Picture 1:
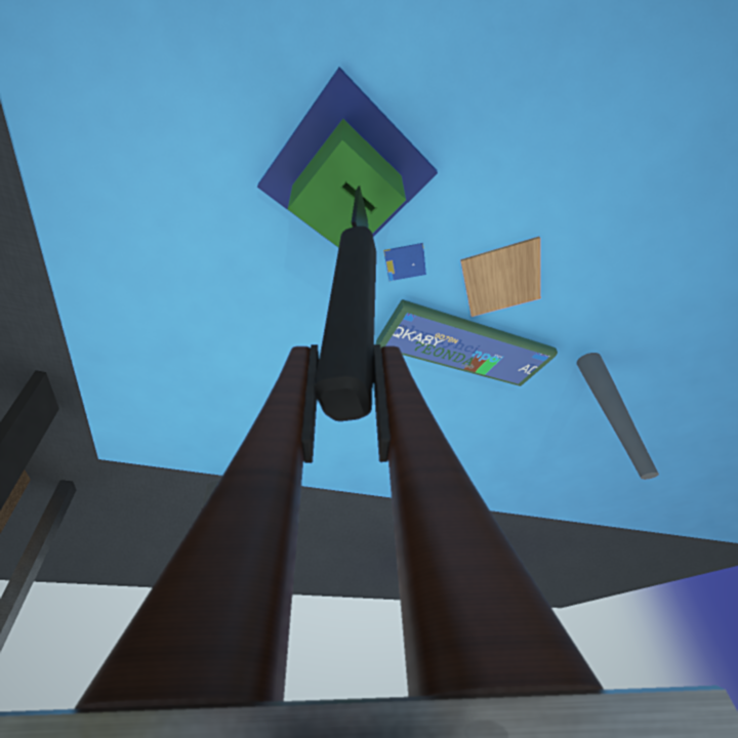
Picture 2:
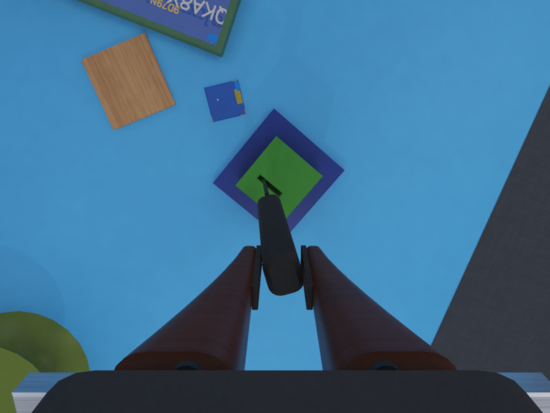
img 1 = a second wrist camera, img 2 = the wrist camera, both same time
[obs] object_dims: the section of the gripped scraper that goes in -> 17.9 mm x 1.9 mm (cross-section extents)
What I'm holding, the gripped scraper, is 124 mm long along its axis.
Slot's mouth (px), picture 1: (359, 198)
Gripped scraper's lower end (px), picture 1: (363, 202)
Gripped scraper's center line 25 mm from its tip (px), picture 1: (360, 226)
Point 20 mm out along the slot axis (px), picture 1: (359, 219)
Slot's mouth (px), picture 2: (269, 185)
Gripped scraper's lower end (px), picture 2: (267, 190)
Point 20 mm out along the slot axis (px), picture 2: (269, 190)
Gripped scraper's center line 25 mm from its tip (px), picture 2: (269, 200)
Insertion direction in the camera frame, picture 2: [-0.01, -0.18, 0.98]
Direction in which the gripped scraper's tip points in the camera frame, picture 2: [-0.07, -0.28, 0.96]
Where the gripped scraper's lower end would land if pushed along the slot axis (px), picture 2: (267, 189)
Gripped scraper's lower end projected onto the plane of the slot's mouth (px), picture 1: (362, 194)

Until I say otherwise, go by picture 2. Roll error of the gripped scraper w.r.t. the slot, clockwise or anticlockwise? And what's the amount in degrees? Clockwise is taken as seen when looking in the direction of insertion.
35° clockwise

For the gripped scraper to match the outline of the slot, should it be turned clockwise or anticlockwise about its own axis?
Anticlockwise

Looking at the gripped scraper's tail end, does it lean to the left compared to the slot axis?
No

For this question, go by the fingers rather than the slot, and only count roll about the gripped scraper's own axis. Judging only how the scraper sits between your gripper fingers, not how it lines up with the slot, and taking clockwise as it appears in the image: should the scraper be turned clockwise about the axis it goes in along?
Yes

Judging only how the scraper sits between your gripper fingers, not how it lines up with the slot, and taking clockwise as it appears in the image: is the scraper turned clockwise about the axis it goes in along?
No

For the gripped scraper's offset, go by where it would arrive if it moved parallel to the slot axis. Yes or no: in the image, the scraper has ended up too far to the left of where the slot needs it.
Yes

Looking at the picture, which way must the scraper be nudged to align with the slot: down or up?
Up

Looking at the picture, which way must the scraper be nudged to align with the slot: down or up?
Up

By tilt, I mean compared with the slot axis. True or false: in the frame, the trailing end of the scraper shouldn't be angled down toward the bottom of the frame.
True

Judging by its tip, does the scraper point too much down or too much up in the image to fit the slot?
up

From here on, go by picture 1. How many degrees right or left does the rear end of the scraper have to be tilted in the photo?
3° right.

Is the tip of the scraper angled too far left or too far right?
Too far right
